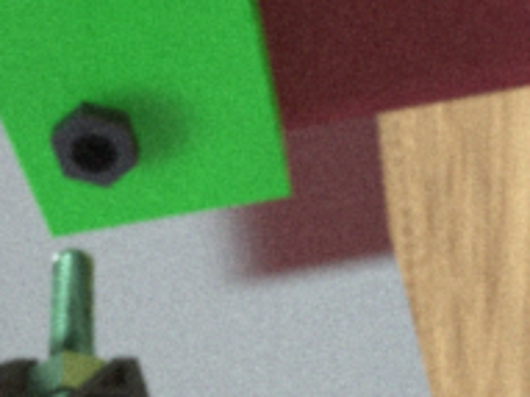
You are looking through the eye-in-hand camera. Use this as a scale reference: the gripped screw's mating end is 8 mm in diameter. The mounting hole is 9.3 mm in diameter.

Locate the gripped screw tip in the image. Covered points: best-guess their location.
(73, 261)
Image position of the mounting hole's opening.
(94, 153)
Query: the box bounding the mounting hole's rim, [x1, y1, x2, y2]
[70, 134, 118, 173]
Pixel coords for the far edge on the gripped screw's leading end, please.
(70, 275)
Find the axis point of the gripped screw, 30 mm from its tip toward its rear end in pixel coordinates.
(71, 389)
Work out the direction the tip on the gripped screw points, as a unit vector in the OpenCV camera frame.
[-0.19, -0.71, 0.68]
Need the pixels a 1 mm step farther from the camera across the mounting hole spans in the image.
4.2
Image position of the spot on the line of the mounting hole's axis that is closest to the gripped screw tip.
(84, 206)
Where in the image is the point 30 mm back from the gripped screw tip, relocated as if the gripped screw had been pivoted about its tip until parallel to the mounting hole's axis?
(52, 377)
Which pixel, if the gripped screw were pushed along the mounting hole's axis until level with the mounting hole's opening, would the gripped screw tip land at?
(83, 206)
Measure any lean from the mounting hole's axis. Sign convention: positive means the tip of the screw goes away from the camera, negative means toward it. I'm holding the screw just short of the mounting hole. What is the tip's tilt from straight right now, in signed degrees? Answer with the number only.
-5
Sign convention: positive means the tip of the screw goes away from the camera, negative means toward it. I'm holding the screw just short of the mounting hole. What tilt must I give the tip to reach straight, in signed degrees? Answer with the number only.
5
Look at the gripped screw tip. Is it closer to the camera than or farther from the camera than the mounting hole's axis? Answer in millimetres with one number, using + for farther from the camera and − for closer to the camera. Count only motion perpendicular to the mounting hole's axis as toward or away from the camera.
+13.5
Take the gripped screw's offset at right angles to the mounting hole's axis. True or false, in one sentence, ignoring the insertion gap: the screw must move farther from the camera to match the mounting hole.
False, it must not move farther from the camera.
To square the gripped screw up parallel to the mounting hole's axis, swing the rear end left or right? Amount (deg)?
Left, 7°
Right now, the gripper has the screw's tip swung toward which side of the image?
Left
